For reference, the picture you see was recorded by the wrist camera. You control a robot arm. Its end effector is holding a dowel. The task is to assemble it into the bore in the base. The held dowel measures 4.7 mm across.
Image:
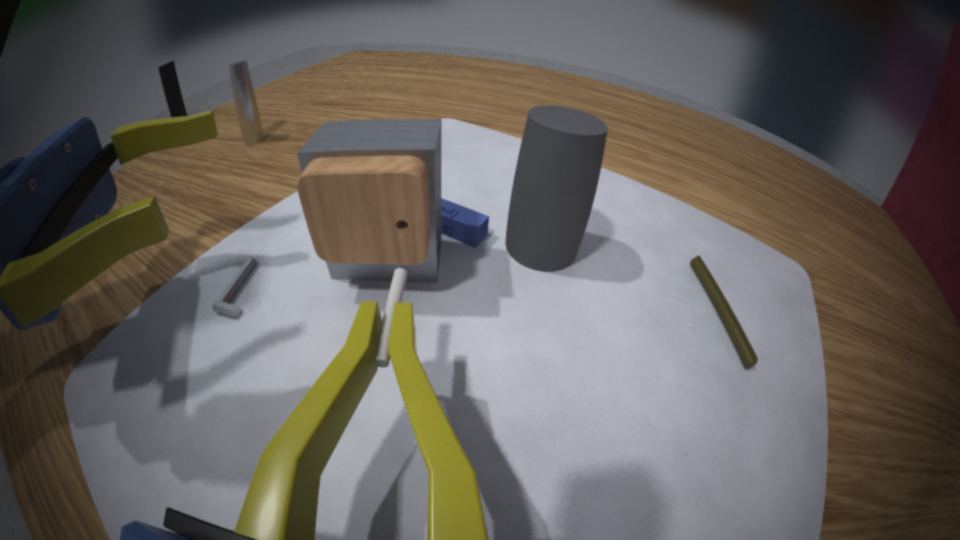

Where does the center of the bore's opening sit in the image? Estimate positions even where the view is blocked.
[402, 225]
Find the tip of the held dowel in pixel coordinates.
[401, 272]
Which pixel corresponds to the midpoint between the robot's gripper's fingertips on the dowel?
[389, 316]
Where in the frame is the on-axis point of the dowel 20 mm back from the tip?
[390, 318]
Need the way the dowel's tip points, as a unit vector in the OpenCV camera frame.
[0.01, -0.72, 0.70]
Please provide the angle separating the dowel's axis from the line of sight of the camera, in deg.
47°
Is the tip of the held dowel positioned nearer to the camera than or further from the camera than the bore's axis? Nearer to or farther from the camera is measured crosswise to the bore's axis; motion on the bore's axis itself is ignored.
Further
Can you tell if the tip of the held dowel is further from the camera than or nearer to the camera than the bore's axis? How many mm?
Further, 2 mm
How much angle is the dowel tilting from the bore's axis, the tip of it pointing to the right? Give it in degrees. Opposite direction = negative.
2
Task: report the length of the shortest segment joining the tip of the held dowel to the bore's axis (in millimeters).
4 mm
